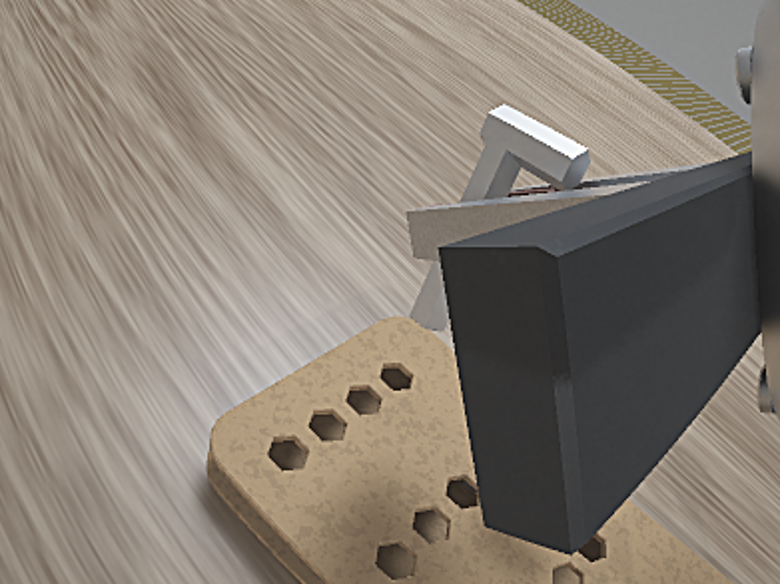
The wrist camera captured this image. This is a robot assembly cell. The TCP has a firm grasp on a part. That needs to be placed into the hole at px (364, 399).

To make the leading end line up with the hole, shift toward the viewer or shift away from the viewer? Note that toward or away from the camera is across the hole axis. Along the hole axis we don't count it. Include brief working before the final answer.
Leading end at [427, 321], hole at [364, 399]
Gap along the axis ≈ 27.6 mm
Pushed straight in, it lands at [378, 413]
Its miss has a component of 5.8 px toward the viewer
Scale that way ≈ 3.9 px/mm
Offset = 5.8 / 3.9 = 1.5 mm
Answer: Away

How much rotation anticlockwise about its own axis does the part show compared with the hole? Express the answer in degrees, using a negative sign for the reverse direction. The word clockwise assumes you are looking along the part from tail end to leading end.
-8

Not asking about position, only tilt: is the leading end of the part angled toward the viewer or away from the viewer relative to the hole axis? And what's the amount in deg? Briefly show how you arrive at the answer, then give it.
If it were straight, the part would be seen about 48° from end-on
It's seen about 63° from end-on
Its tail end leans 63 - 48 = 15° away from the viewer, so its leading end points toward the viewer
Answer: Toward, 15°
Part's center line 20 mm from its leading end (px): [476, 215]
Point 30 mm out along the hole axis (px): [415, 296]
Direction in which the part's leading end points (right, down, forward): [-0.40, 0.85, 0.34]
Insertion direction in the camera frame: [-0.39, 0.73, 0.56]
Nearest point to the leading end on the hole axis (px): [410, 305]
